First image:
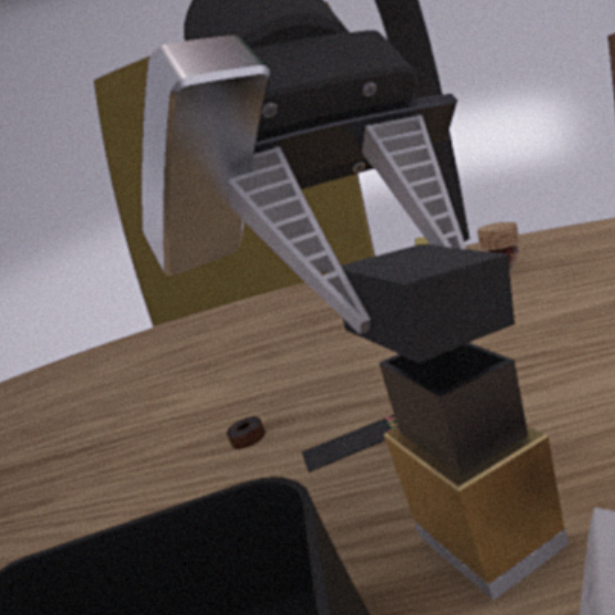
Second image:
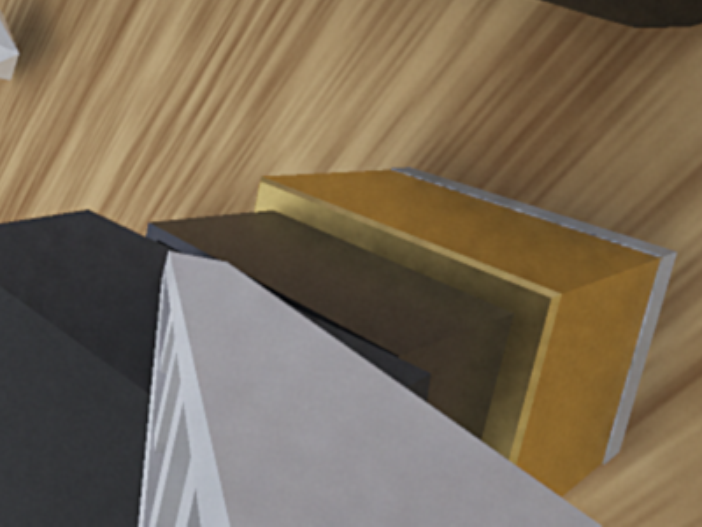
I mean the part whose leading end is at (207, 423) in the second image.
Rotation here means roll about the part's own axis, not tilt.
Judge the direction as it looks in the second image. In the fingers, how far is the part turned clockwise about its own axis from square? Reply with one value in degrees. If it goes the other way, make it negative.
-5
